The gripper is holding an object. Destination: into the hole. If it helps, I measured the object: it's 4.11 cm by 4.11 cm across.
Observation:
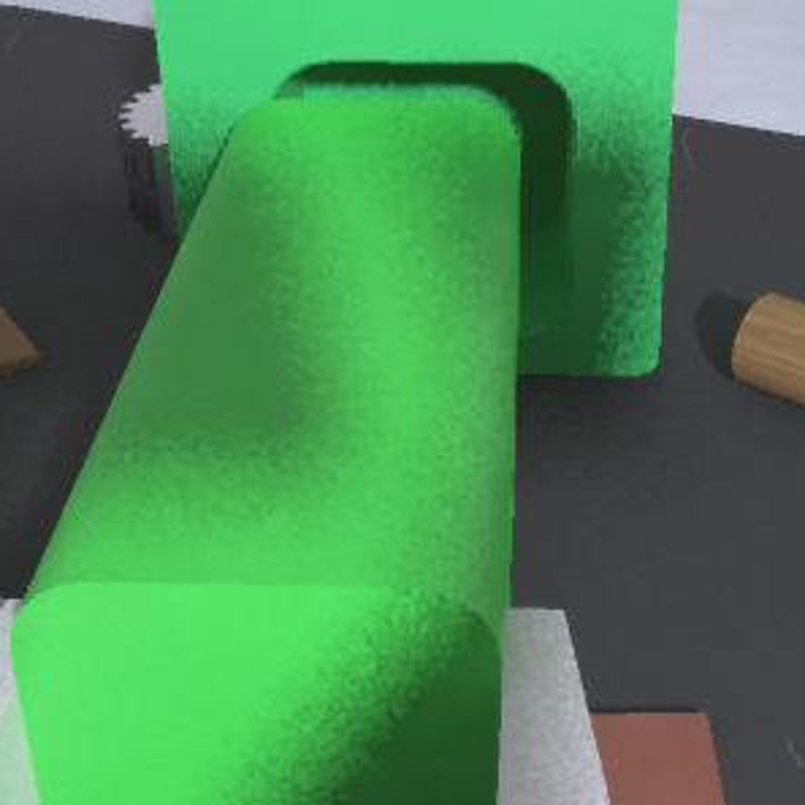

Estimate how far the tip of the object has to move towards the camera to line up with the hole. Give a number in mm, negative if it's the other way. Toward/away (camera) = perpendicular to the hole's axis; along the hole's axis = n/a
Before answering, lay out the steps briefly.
Tip at x=377, y=233, hole at x=423, y=205
Gap along the axis ≈ 9.1 mm
Pushed straight in, it lands at x=383, y=207
Its miss has a component of 8.2 px further from the camera
Scale that way ≈ 6.04 px/mm
Offset = 8.2 / 6.04 = 1.4 mm
So: 1.4
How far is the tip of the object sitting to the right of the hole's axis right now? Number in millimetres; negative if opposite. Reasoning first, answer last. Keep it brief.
Tip at x=377, y=233, hole at x=423, y=205
Gap along the axis ≈ 9.1 mm
Pushed straight in, it lands at x=383, y=207
Its miss has a component of 39.3 px to the left
Scale that way ≈ 6.67 px/mm
Offset = 39.3 / 6.67 = 5.9 mm
So: -5.9
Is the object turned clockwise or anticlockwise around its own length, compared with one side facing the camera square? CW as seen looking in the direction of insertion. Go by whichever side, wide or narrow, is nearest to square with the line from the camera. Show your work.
Across its tip, its midline runs from x=237, y=232 to x=519, y=234
Square to the camera, that would run from x=238, y=203 to x=515, y=262
So it's rolled about 13° anticlockwise
So: Anticlockwise
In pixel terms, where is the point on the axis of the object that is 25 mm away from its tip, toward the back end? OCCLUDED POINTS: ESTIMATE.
x=360, y=316
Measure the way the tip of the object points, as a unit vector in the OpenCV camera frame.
[0.04, -0.50, 0.87]
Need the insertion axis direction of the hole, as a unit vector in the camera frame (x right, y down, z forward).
[0.03, -0.50, 0.87]
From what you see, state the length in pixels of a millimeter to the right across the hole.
6.7
